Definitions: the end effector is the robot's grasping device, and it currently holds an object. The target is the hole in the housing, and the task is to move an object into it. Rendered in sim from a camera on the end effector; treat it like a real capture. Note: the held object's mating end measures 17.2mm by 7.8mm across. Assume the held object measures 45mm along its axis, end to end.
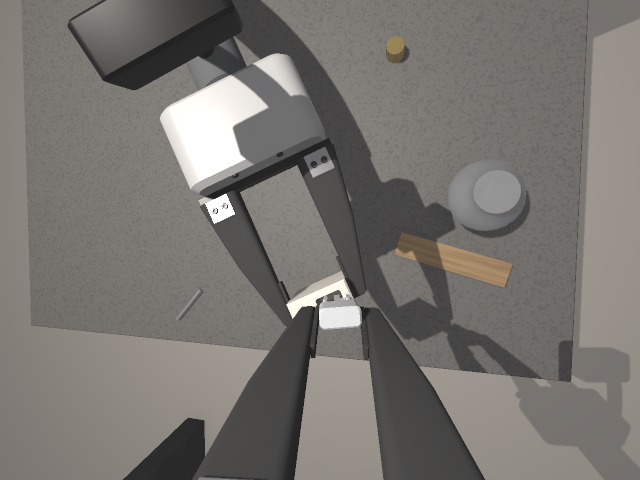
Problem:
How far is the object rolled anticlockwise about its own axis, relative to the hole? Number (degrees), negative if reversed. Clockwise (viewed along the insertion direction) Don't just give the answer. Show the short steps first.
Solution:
Across its tip, its midline runs from [324, 301] to [348, 299]
Matched to the hole, that would run from [326, 305] to [347, 295]
So it's rolled about 20° clockwise
Answer: -20
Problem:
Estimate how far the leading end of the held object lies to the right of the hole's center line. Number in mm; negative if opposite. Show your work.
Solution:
Tip at [336, 300], hole at [329, 300]
Gap along the axis ≈ 11.4 mm
Pushed straight in, it lands at [337, 297]
Its miss has a component of 7.3 px to the right
Scale that way ≈ 1.46 px/mm
Offset = 7.3 / 1.46 = 5.0 mm
Answer: +5.0
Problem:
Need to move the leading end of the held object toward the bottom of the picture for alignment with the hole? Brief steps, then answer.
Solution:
Tip at [336, 300], hole at [329, 300]
Gap along the axis ≈ 11.4 mm
Pushed straight in, it lands at [337, 297]
Its miss has a component of 3.4 px toward the top of the picture
Scale that way ≈ 1.46 px/mm
Offset = 3.4 / 1.46 = 2.3 mm
Answer: yes
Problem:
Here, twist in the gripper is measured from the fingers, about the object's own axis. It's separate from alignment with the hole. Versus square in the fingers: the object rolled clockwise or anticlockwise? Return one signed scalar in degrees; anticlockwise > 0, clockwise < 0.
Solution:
+5
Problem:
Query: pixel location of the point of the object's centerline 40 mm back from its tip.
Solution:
[339, 315]
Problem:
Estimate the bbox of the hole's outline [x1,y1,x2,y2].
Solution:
[314, 289, 344, 312]
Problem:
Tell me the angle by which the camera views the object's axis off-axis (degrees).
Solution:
11°
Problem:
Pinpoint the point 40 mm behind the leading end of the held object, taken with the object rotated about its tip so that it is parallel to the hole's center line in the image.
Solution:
[336, 316]
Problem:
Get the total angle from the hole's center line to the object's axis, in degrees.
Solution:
3°
